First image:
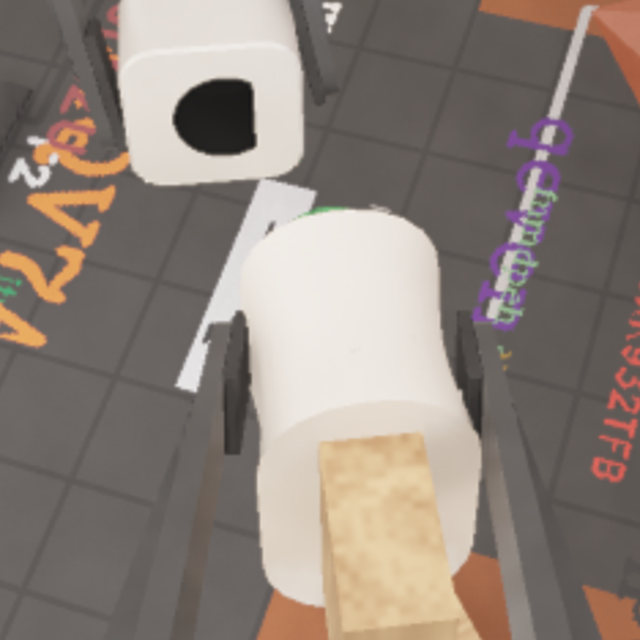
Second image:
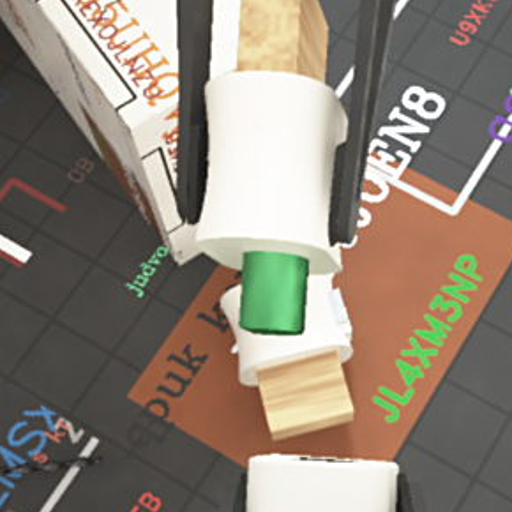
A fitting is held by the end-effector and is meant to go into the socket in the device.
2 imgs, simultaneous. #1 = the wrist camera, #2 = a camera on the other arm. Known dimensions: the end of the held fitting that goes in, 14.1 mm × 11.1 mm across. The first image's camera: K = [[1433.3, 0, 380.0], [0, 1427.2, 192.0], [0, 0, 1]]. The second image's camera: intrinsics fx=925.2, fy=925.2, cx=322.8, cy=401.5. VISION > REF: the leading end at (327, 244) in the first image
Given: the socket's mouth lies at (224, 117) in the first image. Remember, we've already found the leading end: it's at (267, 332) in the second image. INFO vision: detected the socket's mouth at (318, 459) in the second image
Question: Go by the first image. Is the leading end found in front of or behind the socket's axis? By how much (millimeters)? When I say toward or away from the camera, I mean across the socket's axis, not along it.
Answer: 4.1 mm behind
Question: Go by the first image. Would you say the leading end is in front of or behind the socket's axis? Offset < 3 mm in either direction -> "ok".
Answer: behind
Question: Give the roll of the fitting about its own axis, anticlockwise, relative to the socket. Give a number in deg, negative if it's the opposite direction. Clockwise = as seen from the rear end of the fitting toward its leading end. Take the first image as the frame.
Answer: 0
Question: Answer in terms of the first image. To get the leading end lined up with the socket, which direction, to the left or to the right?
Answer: left
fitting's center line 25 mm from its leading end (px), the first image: (351, 394)
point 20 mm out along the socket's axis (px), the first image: (233, 217)
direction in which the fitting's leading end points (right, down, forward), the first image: [-0.14, -0.68, 0.72]
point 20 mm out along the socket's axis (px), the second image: (325, 349)
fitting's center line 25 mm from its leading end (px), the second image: (275, 198)
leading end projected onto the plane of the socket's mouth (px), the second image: (259, 455)
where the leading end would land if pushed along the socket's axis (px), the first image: (309, 130)
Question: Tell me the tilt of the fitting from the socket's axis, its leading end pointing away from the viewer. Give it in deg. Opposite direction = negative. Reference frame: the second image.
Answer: 0
